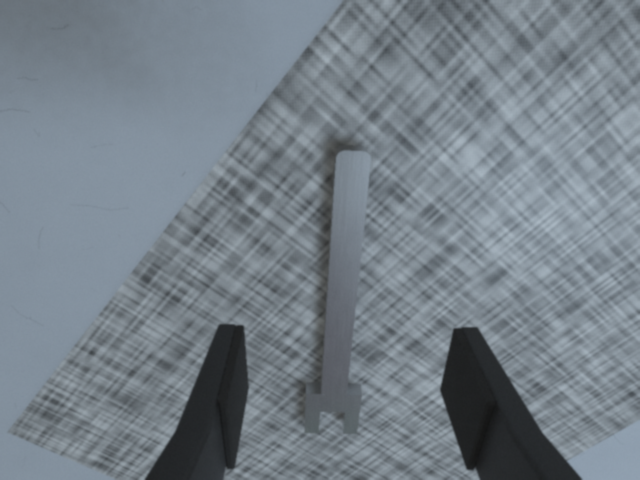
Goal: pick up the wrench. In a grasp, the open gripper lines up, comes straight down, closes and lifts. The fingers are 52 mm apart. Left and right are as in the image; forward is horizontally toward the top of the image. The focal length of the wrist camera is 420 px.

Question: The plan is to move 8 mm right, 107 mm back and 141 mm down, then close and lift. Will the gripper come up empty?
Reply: No
